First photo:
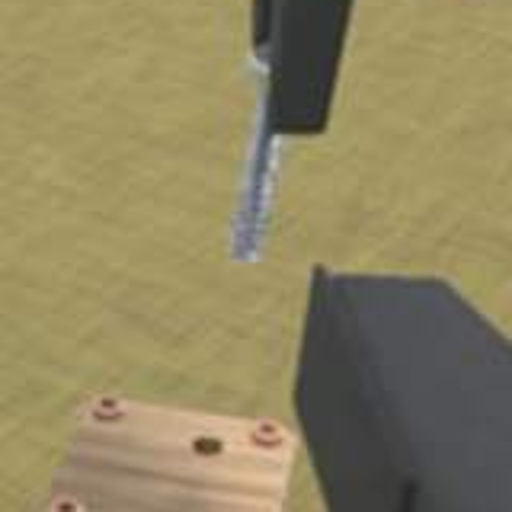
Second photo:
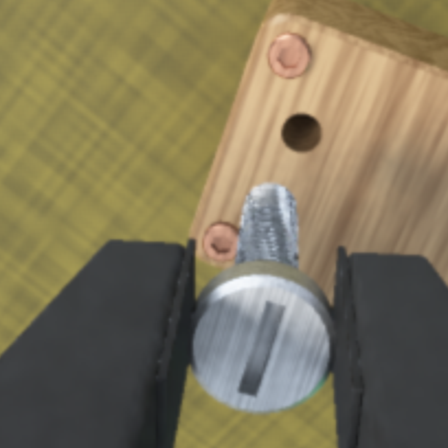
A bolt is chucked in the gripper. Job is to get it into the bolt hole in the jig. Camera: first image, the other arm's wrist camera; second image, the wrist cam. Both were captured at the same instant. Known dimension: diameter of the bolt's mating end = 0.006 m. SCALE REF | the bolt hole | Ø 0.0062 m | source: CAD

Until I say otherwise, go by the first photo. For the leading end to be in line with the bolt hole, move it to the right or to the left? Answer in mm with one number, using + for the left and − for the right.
4.0
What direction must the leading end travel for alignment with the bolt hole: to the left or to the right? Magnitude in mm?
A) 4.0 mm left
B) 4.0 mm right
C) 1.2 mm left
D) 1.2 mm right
A
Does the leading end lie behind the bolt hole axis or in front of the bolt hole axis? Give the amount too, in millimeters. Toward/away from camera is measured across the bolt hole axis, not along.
Behind, 2.4 mm
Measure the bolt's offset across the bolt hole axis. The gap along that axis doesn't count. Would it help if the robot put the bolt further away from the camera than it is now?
No
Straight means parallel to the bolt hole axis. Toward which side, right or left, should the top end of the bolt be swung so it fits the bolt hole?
left
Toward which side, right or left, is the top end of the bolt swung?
right
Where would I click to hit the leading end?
(243, 253)
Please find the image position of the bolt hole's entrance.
(207, 446)
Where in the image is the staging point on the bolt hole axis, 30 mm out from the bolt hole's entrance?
(216, 316)
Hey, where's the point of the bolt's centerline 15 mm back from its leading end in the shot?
(258, 181)
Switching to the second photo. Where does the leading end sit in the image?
(270, 207)
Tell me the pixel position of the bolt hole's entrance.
(301, 133)
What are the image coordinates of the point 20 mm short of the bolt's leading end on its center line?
(266, 267)
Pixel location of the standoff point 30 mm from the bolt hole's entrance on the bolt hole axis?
(289, 205)
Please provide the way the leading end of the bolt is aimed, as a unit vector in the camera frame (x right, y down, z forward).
[0.02, -0.36, 0.93]
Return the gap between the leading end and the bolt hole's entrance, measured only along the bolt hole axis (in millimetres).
42.2 mm
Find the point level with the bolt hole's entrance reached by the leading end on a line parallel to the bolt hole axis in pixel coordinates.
(292, 104)
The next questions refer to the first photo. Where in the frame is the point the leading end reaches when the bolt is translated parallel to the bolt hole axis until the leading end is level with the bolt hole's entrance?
(229, 440)
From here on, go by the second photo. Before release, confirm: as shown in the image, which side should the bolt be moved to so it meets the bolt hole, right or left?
Right
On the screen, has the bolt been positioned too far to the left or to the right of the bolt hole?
It has been positioned too far to the left.
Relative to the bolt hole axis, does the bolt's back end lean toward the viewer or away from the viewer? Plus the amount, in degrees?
Toward, 6°
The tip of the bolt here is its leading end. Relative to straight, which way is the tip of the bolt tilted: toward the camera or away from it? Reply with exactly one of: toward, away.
away
